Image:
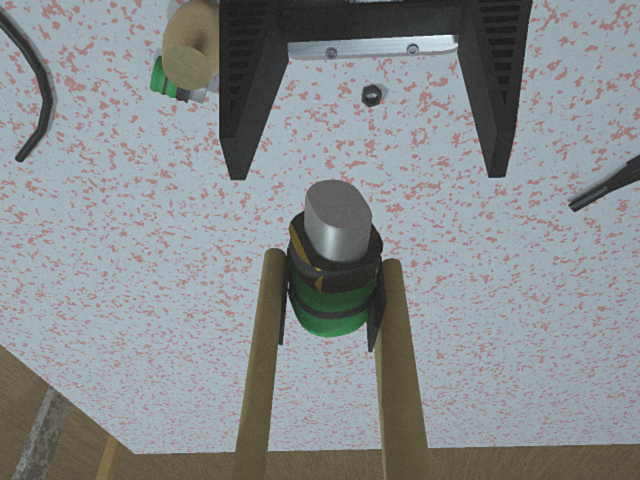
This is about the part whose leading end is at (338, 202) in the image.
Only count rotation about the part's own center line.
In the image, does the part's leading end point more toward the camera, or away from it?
Toward

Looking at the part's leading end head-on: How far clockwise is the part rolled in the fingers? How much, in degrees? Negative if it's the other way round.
-20.3
